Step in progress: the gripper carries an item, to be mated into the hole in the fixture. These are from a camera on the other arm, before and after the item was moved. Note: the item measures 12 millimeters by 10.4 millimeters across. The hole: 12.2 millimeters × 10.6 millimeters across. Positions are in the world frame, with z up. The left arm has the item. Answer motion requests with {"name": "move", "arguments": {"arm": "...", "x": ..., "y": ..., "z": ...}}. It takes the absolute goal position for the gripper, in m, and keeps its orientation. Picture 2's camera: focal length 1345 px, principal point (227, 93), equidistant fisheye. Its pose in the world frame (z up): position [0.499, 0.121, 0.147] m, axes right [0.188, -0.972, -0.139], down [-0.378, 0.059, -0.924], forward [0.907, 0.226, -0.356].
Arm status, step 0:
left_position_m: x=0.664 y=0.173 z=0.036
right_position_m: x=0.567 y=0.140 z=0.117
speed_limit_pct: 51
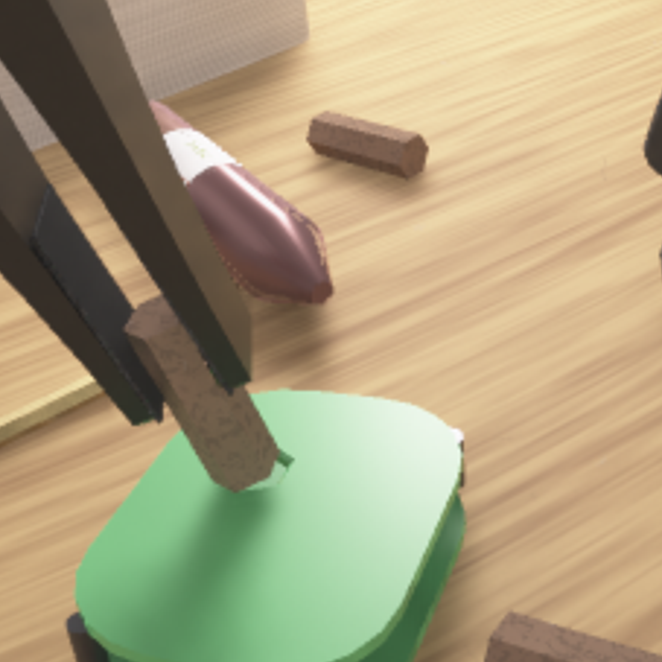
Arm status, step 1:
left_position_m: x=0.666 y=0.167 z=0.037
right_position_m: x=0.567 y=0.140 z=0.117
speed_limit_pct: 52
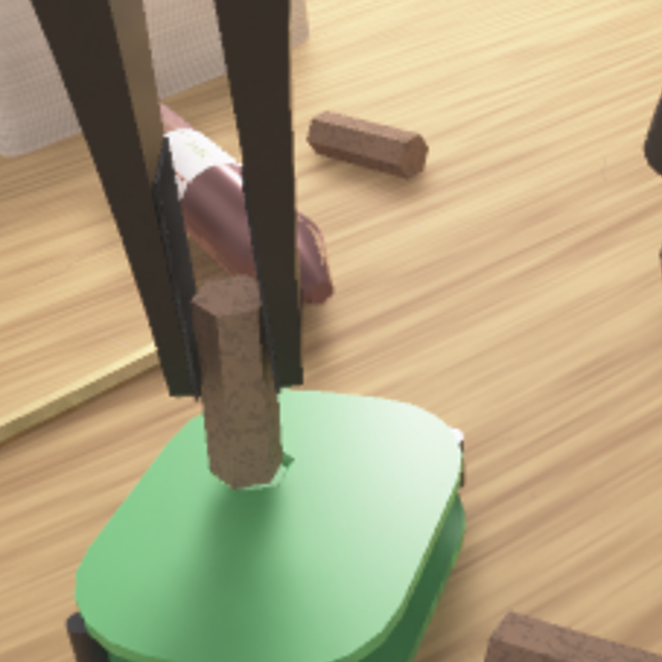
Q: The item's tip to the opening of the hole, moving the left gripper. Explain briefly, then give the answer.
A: Now at x=0.666 y=0.167 z=0.037
Move by x=0.003 y=0.000 z=-0.003
x: 0.666 + 0.003 = 0.669
y: 0.167 + 0.000 = 0.167
z: 0.037 - 0.003 = 0.034
Answer: {"name": "move", "arguments": {"arm": "left", "x": 0.669, "y": 0.167, "z": 0.034}}
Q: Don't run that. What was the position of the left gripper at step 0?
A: x=0.664 y=0.173 z=0.036
